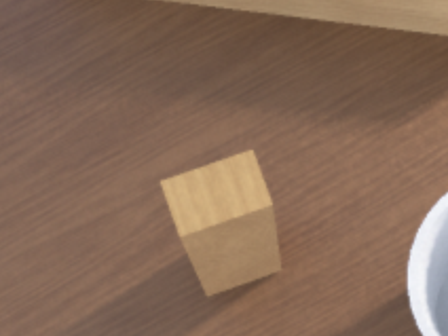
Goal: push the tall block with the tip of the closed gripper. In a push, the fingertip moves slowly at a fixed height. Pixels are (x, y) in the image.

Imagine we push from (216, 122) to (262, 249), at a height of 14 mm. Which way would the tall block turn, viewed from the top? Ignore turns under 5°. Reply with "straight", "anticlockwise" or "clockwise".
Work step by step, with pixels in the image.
In the image, it goes mostly down.
The center of mass is at (227, 230). Projected to the push's height, it's at (234, 253).
The push's line passes right of the center of mass.
Pushing down, right of the center of mass, turns it clockwise.
Answer: clockwise
